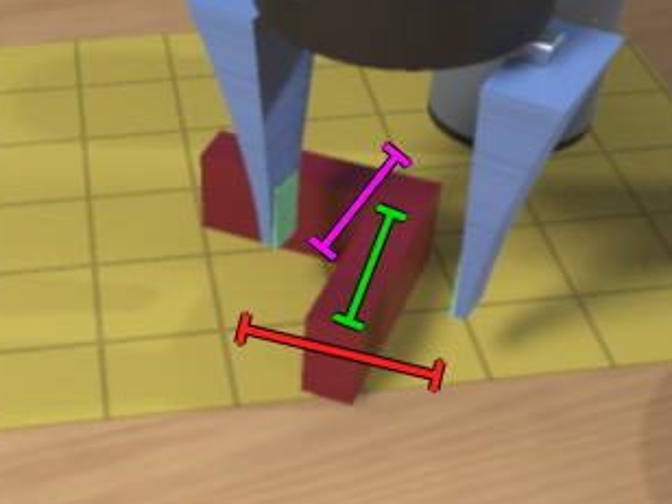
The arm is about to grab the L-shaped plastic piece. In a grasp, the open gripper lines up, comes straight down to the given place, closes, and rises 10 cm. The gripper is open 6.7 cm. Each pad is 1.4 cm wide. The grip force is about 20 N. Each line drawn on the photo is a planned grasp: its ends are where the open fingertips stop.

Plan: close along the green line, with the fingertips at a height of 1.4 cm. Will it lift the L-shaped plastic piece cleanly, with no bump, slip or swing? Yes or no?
No
